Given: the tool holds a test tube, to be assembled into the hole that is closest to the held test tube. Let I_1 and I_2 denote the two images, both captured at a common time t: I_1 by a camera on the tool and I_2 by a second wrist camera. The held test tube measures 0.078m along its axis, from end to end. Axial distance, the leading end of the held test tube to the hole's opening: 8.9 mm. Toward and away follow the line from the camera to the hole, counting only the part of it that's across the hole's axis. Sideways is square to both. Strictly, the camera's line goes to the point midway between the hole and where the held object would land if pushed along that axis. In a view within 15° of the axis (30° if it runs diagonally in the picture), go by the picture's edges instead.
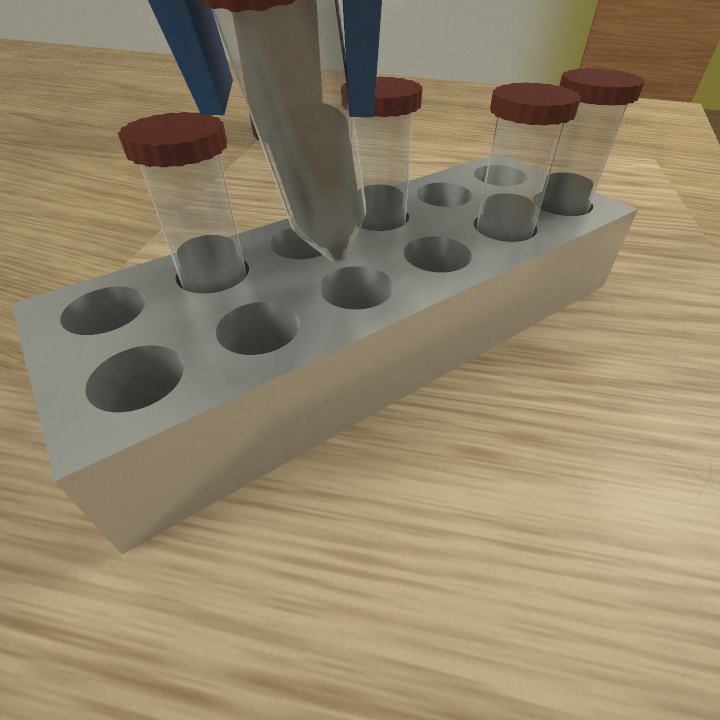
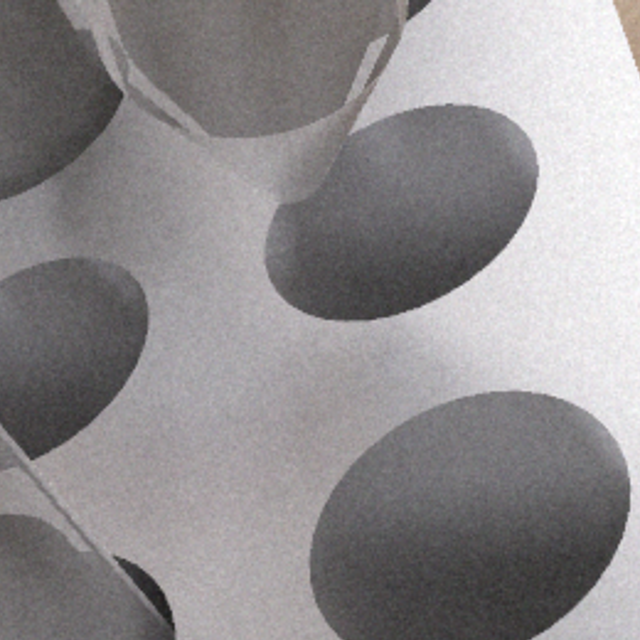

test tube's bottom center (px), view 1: (338, 256)
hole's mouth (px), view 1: (356, 286)
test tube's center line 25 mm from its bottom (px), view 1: (322, 194)
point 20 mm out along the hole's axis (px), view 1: (355, 226)
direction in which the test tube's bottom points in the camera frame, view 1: [0.10, 0.40, 0.91]
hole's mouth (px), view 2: (398, 209)
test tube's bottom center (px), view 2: (289, 174)
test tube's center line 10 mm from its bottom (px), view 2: (269, 88)
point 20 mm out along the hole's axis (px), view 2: (293, 3)
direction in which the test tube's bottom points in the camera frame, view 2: [0.06, 0.33, 0.94]
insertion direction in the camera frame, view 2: [0.35, 0.52, 0.78]
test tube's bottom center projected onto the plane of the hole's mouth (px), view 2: (336, 257)
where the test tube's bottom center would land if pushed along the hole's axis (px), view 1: (339, 280)
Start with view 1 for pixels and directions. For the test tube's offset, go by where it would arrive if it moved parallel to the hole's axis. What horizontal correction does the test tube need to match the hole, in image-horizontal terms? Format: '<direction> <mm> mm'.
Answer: right 5.3 mm
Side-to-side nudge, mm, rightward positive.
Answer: 5.3 mm
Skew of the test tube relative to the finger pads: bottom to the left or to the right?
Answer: right
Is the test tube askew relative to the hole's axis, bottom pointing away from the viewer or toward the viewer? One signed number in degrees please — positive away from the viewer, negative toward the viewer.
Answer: 21.1
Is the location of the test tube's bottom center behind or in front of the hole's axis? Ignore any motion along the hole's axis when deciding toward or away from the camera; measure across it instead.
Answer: behind
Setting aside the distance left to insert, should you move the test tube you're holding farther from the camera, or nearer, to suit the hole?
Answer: Nearer
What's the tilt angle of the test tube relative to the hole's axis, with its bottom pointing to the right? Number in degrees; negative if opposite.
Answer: 6.6
